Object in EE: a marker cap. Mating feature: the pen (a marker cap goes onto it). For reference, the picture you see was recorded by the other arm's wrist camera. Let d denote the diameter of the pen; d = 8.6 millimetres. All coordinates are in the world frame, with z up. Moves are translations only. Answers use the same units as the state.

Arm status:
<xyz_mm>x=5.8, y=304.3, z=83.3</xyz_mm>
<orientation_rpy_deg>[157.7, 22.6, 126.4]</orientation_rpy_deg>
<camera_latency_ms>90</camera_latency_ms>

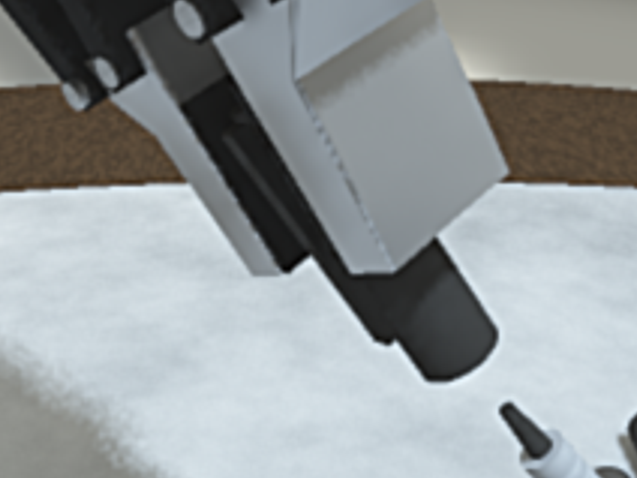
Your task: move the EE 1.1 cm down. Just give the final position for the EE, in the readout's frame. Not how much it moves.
x=5.8, y=304.3, z=72.3
